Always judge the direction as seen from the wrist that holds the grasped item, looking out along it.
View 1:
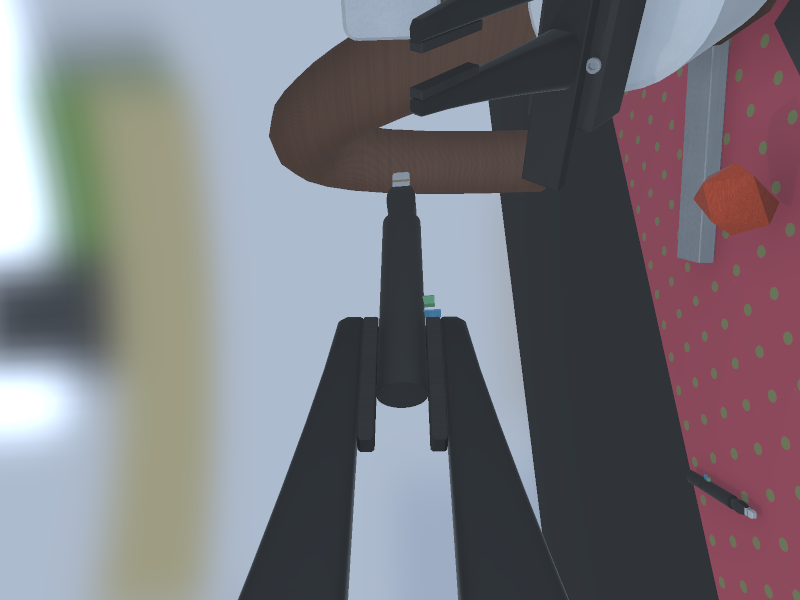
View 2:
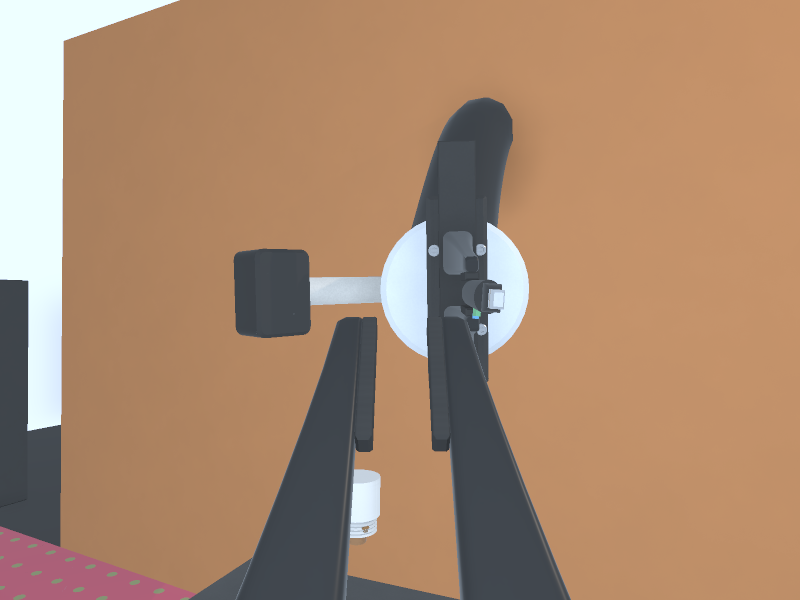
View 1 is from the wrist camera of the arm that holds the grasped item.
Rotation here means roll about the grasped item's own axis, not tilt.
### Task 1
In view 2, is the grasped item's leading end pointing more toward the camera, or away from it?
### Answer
Toward
